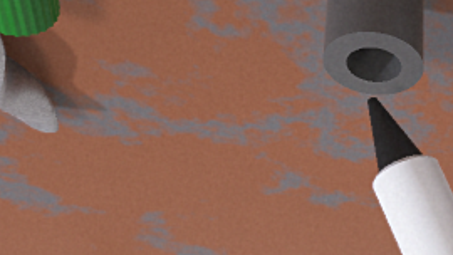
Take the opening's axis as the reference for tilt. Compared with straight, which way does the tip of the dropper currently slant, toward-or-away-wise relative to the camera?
Toward the camera
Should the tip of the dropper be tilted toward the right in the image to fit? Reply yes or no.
yes
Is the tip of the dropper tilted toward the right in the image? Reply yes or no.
no
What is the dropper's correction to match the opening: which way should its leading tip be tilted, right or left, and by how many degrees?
Right, 23 degrees
